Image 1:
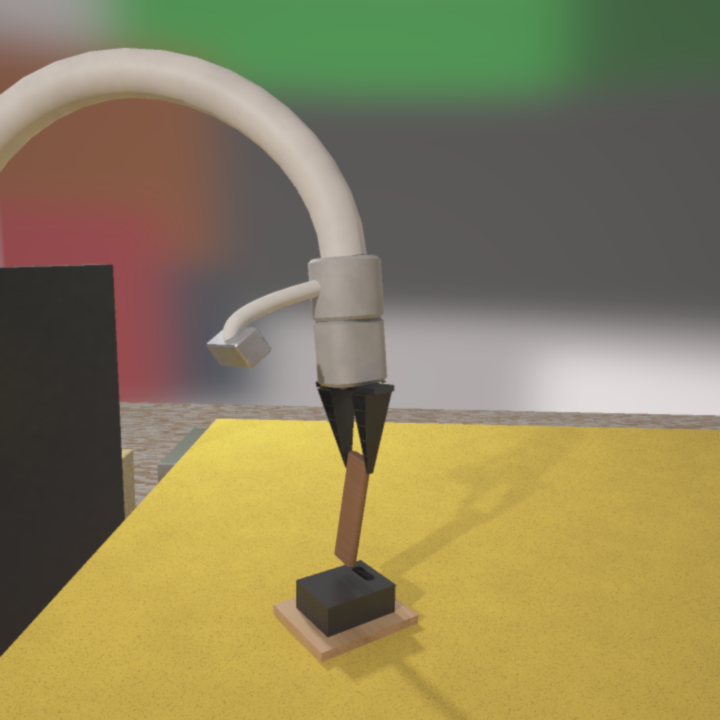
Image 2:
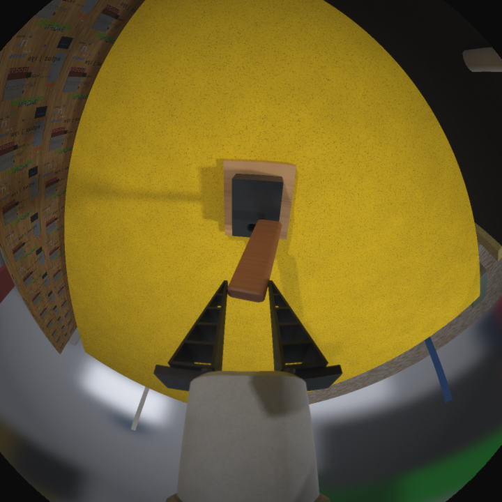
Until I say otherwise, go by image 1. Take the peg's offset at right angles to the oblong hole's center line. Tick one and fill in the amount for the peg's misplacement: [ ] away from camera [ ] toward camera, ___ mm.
Away from camera, 2.2 mm

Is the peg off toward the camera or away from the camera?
away from the camera

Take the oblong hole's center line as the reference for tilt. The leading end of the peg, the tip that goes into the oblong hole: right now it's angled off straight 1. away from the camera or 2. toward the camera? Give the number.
1

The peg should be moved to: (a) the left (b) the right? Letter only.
b

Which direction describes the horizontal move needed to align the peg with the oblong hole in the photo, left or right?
Right

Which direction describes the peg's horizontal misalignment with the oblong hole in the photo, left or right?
Left

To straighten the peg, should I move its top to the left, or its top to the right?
Top to the left
